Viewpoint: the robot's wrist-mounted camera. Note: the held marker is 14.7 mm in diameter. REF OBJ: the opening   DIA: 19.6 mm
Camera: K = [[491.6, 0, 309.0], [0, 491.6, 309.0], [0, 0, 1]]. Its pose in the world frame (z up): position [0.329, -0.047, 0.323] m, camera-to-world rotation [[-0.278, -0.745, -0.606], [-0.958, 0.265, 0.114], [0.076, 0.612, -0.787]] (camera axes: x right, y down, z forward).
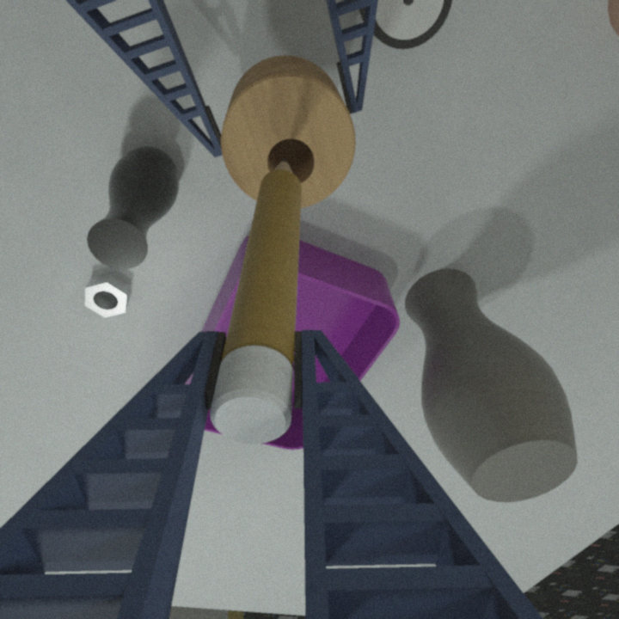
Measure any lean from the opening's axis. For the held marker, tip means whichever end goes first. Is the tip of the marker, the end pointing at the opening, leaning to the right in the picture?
Yes
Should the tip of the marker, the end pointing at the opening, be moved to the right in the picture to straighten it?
No
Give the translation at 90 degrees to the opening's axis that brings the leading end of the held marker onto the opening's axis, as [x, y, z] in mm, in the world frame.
[-3.7, -1.7, 0.2]
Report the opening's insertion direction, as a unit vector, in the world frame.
[-0.05, 0.00, -1.00]
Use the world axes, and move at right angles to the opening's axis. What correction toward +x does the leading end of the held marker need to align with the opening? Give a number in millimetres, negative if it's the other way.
-3.7
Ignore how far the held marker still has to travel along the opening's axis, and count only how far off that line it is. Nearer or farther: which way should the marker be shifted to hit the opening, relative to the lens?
Farther
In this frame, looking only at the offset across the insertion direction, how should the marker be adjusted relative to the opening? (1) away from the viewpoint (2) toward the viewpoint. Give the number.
1
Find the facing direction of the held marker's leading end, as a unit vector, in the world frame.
[-0.05, -0.07, -1.00]
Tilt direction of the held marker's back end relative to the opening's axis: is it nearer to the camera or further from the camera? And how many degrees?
1 deg further
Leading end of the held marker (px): (284, 160)
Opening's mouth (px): (291, 162)
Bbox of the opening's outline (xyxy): [267, 138, 314, 185]
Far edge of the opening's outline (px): (292, 185)
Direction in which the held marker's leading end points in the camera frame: [0.01, -0.60, 0.80]
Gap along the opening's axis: 6.4 mm
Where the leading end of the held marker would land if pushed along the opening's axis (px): (284, 155)
